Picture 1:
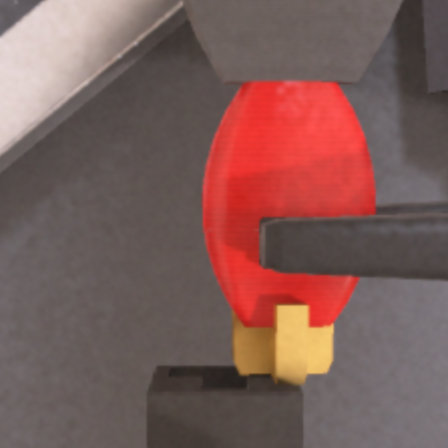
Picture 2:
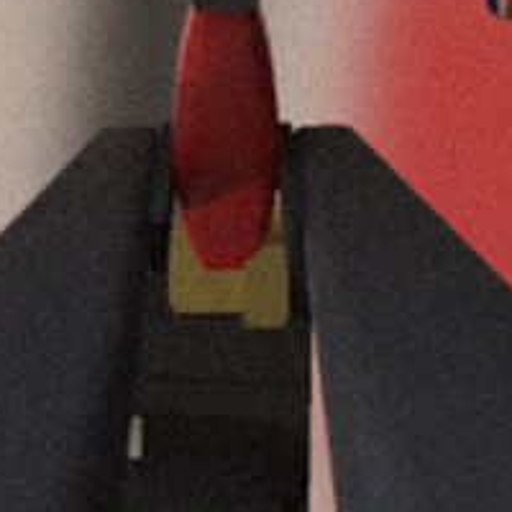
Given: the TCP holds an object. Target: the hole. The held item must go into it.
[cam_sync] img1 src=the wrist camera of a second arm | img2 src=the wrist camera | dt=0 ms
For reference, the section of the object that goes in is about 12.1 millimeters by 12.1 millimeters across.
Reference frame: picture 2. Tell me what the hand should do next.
Turn the object 4° clockwise, as seen from its rear end. Move the object 7 mm away from the viewer. Then push it straight in.
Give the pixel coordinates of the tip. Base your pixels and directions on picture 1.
[285, 376]
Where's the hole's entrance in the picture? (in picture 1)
[225, 377]
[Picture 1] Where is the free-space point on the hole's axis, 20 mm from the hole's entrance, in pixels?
[225, 208]
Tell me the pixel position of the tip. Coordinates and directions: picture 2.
[227, 305]
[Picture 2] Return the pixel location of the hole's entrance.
[229, 277]
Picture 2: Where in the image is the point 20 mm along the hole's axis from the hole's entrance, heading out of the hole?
[228, 103]
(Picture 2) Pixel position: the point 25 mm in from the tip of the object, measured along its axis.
[226, 77]
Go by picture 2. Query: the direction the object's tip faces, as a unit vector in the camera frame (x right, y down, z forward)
[0.01, 0.96, 0.29]
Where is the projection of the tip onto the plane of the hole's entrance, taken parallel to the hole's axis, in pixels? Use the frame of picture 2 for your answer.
[227, 306]
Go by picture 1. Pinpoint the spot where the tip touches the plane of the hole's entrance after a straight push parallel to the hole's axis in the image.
[285, 377]
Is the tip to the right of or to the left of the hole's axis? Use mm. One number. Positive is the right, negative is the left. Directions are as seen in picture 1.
7
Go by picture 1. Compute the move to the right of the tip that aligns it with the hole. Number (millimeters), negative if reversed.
-7
